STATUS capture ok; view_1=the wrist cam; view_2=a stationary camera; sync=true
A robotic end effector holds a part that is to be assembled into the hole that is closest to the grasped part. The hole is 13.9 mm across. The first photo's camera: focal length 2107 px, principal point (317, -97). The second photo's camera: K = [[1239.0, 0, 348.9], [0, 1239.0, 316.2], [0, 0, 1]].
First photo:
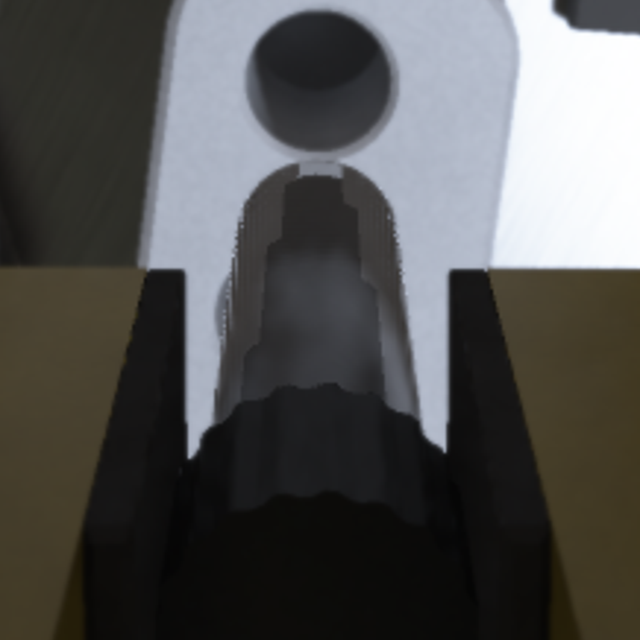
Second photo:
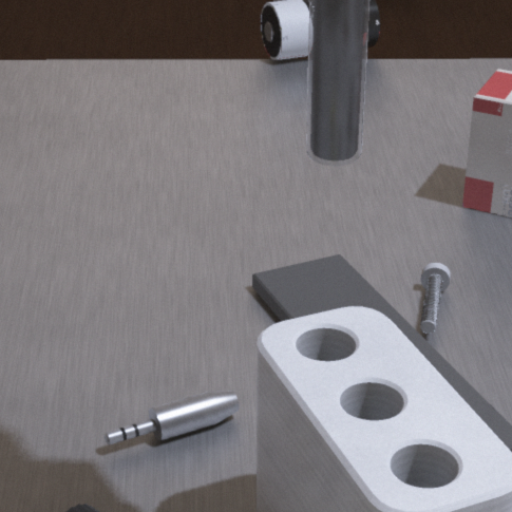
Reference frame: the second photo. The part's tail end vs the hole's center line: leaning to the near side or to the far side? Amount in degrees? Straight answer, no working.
0 degrees
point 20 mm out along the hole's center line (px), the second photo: (328, 266)
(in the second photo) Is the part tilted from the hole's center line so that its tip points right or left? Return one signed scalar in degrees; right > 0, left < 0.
0
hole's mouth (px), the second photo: (325, 342)
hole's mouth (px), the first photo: (318, 83)
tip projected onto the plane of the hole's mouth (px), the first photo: (317, 87)
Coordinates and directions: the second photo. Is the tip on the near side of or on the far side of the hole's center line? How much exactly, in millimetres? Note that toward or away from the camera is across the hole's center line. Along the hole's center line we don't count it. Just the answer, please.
0 mm
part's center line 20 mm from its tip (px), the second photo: (337, 63)
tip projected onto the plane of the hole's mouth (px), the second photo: (326, 343)
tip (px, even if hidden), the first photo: (317, 234)
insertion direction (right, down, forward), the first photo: [0.00, -0.14, 0.99]
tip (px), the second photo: (333, 154)
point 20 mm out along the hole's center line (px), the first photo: (318, 135)
